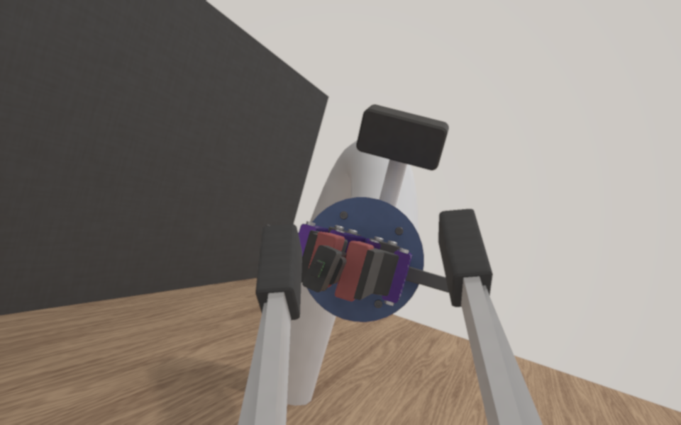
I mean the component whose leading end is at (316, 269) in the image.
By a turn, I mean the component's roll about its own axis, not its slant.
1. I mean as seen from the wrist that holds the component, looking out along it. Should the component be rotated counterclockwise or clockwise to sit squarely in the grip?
clockwise
